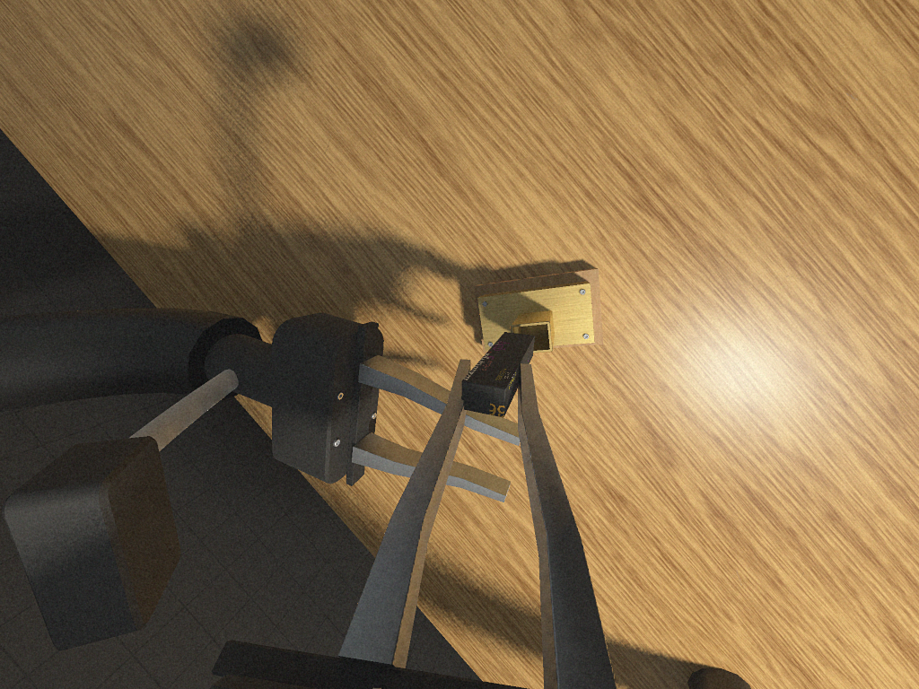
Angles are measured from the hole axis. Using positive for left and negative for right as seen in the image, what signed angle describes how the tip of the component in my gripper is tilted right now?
-4°
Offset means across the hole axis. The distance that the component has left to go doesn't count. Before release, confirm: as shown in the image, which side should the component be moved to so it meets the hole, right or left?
Right
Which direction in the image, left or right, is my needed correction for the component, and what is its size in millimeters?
Right, 6 mm
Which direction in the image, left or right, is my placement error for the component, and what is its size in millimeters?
Left, 6 mm
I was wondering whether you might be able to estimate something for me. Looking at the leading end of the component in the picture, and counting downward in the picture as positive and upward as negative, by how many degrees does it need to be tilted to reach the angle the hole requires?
+3°
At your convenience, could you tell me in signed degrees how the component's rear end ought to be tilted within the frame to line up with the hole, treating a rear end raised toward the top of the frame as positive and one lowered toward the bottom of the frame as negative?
+3°
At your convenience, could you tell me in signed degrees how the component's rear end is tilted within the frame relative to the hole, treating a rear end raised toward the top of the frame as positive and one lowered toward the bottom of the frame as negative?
-3°
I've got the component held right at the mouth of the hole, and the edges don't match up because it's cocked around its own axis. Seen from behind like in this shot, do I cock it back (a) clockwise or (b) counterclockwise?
b
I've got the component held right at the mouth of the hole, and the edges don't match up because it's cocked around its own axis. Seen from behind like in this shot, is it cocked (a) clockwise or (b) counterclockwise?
a
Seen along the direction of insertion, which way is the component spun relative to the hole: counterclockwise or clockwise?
It's spun clockwise.
